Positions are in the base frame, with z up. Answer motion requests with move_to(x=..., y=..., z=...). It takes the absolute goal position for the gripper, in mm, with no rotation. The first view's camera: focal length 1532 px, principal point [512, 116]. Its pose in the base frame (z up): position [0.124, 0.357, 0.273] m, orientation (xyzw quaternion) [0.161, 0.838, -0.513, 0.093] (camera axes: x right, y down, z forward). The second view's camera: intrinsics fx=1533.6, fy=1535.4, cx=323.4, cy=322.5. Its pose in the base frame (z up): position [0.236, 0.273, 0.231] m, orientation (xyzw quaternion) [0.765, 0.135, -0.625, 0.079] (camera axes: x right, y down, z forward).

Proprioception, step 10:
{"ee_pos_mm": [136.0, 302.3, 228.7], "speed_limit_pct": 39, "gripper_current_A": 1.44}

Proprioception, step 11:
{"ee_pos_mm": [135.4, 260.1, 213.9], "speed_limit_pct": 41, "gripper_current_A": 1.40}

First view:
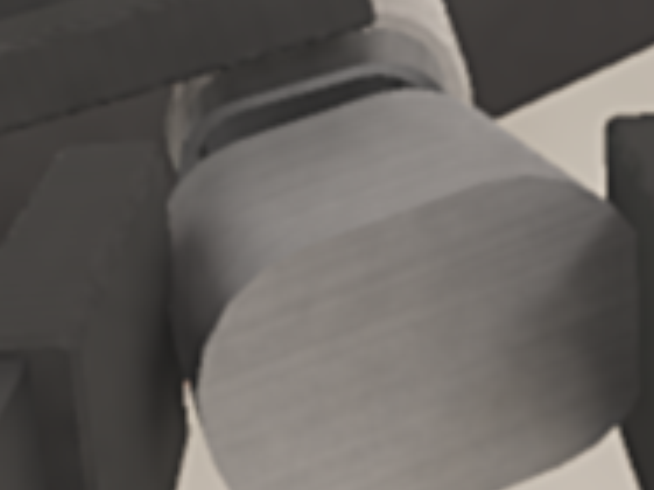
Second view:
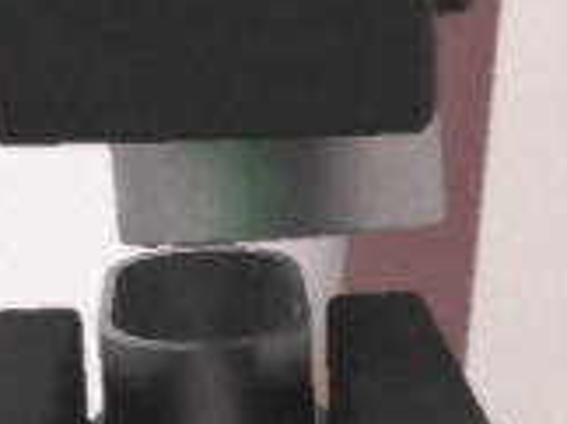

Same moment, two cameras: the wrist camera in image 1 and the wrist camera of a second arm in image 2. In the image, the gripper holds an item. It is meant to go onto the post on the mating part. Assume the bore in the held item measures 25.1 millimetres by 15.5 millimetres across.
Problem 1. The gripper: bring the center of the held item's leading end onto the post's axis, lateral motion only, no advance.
move_to(x=135.1, y=259.4, z=219.0)
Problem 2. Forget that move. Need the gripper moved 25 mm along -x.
move_to(x=110.4, y=260.1, z=213.9)
